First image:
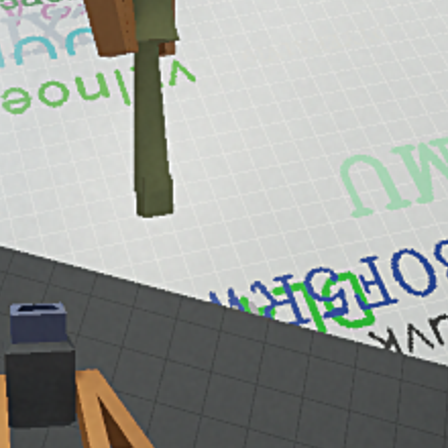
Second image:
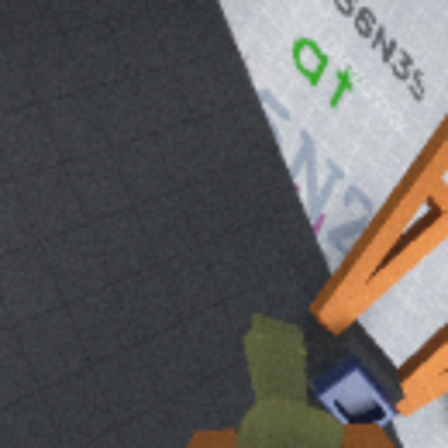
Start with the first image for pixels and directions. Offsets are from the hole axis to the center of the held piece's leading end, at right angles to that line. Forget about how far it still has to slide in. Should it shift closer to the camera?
Yes
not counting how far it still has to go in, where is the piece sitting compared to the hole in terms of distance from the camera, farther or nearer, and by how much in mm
farther, 2.3 mm
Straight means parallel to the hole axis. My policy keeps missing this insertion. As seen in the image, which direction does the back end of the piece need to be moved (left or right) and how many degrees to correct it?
Right, 2.1 degrees
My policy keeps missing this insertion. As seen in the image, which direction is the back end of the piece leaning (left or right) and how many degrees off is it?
Left, 2.1 degrees
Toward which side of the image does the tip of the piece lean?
Right
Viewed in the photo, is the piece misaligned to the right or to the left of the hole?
Right
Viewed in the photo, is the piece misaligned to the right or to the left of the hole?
Right
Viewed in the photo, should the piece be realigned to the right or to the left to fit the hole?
Left
